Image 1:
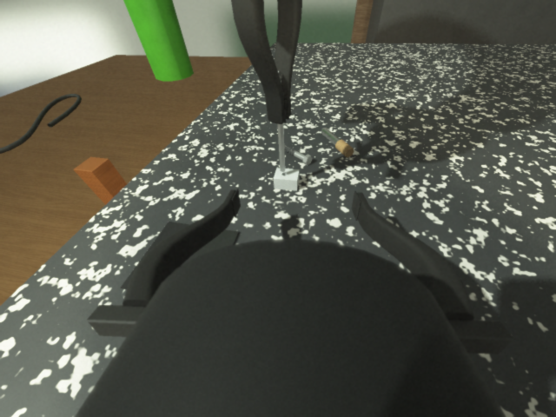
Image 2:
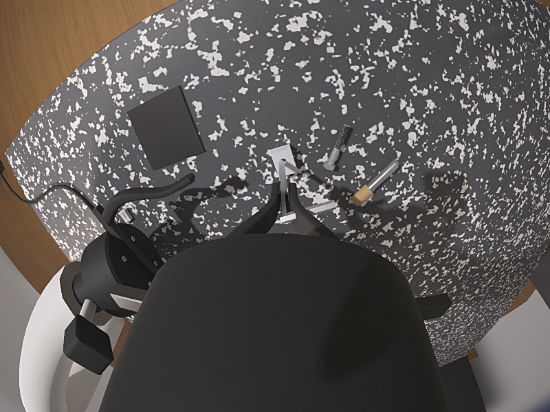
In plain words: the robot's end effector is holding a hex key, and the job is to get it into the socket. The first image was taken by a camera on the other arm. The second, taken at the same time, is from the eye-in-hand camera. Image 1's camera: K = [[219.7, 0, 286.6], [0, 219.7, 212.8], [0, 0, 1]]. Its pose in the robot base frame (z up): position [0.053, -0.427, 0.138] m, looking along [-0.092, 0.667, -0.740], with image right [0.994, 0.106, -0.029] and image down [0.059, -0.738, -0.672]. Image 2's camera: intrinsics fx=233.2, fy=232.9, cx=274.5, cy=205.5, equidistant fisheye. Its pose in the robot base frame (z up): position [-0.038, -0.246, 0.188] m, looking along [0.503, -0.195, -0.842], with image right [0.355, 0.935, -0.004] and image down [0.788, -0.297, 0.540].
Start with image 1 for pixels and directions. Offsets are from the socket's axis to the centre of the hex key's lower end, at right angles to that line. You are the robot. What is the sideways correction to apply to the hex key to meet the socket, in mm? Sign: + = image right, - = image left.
+1.7 mm
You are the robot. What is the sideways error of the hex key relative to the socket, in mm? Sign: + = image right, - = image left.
-1.7 mm
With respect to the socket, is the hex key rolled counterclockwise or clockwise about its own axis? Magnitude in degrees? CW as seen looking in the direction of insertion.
Can't tell exactly from this view: somewhere between 33° clockwise and 8° counterclockwise. A closer look or another angle would help.
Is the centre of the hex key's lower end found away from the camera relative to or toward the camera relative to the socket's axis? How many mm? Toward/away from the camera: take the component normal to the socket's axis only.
toward, 1.3 mm
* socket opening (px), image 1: (284, 174)
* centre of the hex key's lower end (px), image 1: (282, 170)
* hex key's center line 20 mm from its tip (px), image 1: (281, 151)
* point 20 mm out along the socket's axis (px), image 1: (283, 155)
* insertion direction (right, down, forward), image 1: [0.03, 0.67, 0.74]
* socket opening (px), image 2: (283, 161)
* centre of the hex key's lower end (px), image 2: (281, 162)
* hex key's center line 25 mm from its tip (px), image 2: (282, 176)
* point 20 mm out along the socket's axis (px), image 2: (284, 171)
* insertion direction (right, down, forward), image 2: [0.00, -0.54, 0.84]
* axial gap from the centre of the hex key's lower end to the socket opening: 4.8 mm
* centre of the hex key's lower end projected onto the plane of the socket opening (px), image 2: (281, 160)
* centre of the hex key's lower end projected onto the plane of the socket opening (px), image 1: (282, 174)
